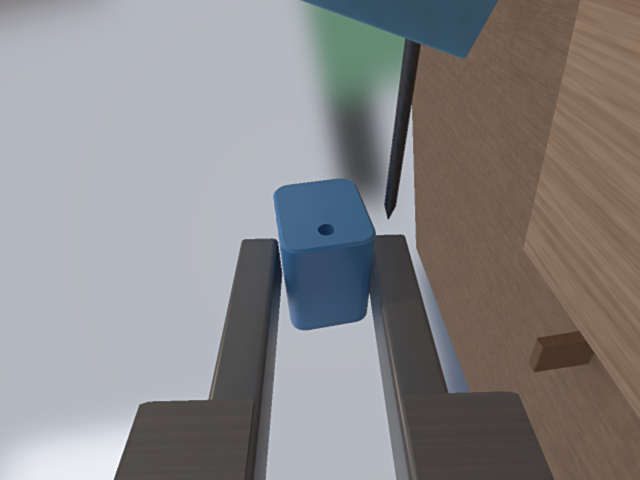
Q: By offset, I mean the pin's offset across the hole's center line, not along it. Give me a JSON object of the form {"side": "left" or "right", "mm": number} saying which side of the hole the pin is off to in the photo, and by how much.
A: {"side": "right", "mm": 14}
